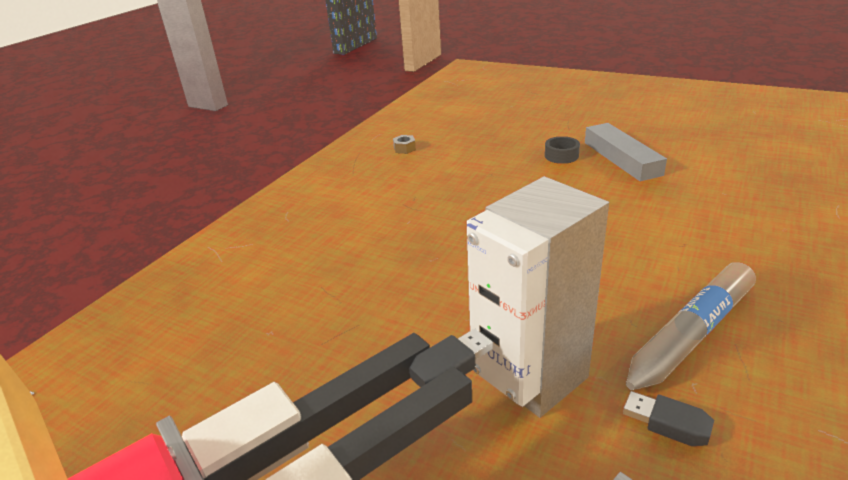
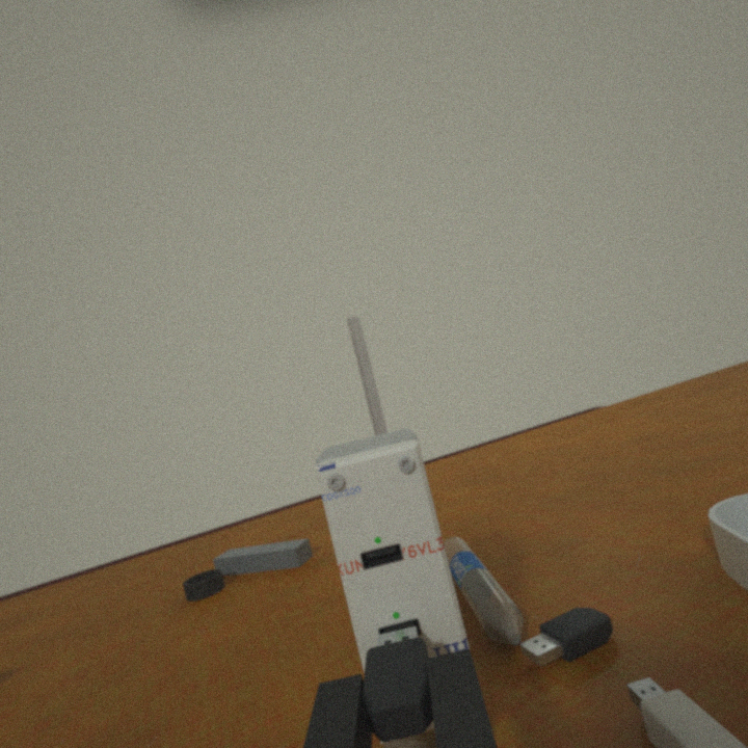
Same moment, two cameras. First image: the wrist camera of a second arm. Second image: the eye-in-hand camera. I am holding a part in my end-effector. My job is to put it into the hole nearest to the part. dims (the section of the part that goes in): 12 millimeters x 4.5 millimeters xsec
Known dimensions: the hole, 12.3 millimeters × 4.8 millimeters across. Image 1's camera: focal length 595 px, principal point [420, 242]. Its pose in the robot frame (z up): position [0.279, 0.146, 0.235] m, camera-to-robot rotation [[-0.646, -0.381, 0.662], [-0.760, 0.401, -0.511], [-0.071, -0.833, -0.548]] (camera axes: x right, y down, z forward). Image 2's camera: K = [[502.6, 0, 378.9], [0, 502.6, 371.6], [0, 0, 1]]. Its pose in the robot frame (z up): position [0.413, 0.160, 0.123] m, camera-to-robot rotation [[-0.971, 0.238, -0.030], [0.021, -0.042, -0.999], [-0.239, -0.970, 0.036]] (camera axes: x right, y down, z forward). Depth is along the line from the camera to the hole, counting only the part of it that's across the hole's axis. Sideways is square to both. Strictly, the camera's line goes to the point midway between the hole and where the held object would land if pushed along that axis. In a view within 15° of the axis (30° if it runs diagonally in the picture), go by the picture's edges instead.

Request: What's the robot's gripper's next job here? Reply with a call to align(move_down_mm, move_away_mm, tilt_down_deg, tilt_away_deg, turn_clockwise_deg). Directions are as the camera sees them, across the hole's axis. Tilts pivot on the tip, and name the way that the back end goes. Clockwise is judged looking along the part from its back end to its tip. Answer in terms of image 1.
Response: align(0.5, -0.7, 2, -3, 0)
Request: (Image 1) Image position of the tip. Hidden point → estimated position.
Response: [483, 338]
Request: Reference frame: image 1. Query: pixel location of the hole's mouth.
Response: [489, 335]
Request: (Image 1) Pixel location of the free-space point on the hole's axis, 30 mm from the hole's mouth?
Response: [440, 369]
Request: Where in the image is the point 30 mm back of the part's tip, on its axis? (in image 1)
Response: [431, 370]
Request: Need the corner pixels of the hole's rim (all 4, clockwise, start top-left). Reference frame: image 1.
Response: [479, 325], [499, 338], [499, 346], [479, 333]
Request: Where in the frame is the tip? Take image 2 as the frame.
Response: [398, 637]
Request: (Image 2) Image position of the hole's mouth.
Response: [400, 631]
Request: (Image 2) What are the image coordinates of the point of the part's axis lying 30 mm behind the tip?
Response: [399, 701]
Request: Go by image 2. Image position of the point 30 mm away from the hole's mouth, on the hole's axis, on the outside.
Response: [407, 688]
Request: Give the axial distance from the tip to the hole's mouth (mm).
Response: 2.8 mm
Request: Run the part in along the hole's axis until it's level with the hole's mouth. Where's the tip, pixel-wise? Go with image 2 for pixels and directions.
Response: [397, 633]
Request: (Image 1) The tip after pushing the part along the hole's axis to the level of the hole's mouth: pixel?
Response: [488, 335]
